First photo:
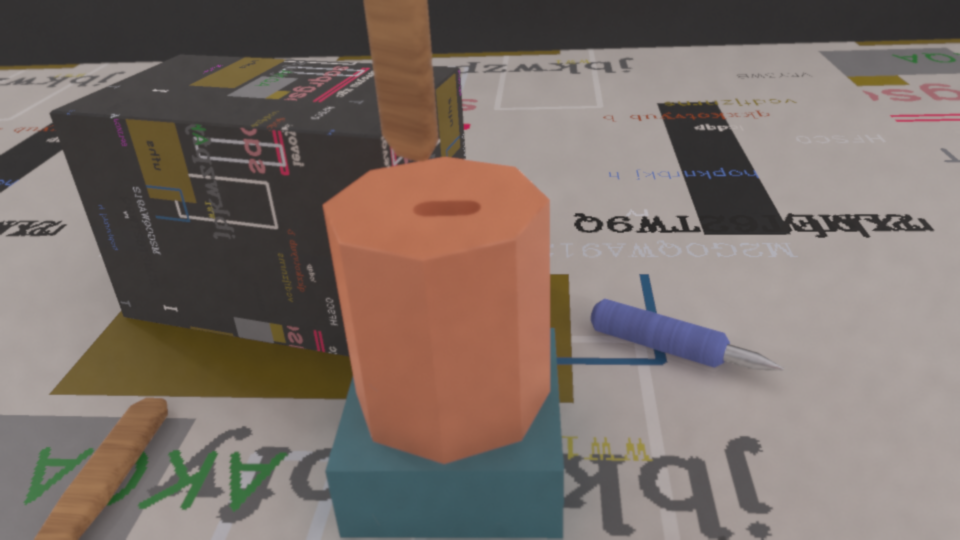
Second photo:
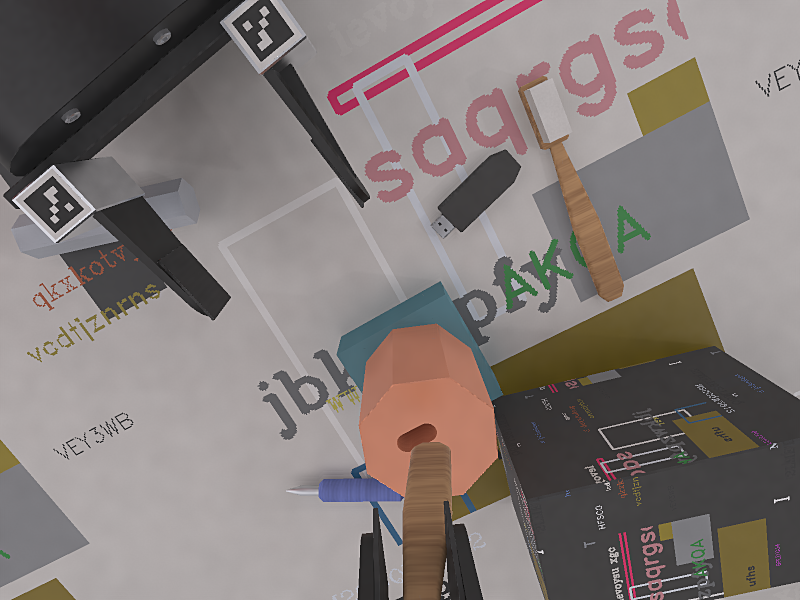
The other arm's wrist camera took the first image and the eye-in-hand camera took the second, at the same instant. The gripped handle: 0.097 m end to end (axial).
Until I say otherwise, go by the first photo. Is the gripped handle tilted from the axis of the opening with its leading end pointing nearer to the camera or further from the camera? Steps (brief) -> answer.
If it were straight, the gripped handle would be seen about 68° from end-on
It's seen about 58° from end-on
Its back end leans 68 - 58 = 10° nearer to the camera, so its leading end points further from the camera
Answer: Further
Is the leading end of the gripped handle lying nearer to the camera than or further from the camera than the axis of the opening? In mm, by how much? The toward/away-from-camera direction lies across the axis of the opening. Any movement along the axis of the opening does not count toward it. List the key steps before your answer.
The first photo: leading end at x=412, y=155, opening at x=446, y=208
The second photo: leading end at x=431, y=446, opening at x=416, y=437
Let g be the gap along the axis, d the offset away from the first photo's camera, and s the offset to the right in the first photo
s ≈ -5.8 mm
In the first photo it looks 10.4 mm out along the axis: 0.9 g + 0.45 d + 0.01 s = 10.4
In the second photo it looks 4.0 mm across the axis (right is positive): 0.55 d - 0.83 s = 4.0
Solving: g = 12.4 mm, d = -1.5 mm
Answer: 1.5 mm nearer
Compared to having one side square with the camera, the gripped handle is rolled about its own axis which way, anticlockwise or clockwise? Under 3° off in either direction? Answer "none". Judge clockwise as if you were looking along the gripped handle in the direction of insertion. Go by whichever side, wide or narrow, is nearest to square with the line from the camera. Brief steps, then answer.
Across its leading end, its midline runs from x=397, y=151 to x=427, y=159
Square to the camera, that would run from x=394, y=157 to x=429, y=153
So it's rolled about 35° clockwise
Answer: Clockwise
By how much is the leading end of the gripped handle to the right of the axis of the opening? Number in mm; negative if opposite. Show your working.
Leading end at x=412, y=155, opening at x=446, y=208
Gap along the axis ≈ 12.4 mm
Pushed straight in, it lands at x=418, y=213
Its miss has a component of 29.0 px to the left
Scale that way ≈ 5.04 px/mm
Offset = 29.0 / 5.04 = 5.8 mm
Answer: -5.8
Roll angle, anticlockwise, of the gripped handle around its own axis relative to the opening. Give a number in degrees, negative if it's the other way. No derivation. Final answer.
-25
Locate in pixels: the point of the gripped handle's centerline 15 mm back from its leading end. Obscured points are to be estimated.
x=404, y=82
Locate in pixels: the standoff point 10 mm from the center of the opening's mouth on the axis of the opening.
x=443, y=161
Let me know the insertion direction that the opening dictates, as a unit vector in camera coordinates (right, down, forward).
[0.05, 0.85, 0.52]
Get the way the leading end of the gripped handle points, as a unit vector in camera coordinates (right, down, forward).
[0.04, 0.76, 0.65]
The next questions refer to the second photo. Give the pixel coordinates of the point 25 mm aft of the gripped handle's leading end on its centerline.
x=428, y=490
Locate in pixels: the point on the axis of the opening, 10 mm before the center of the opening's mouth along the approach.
x=418, y=455
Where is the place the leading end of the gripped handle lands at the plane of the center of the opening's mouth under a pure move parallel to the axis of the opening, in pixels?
x=428, y=424
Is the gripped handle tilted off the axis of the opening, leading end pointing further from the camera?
Yes
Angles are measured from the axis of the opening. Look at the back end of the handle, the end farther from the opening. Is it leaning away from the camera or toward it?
Toward it
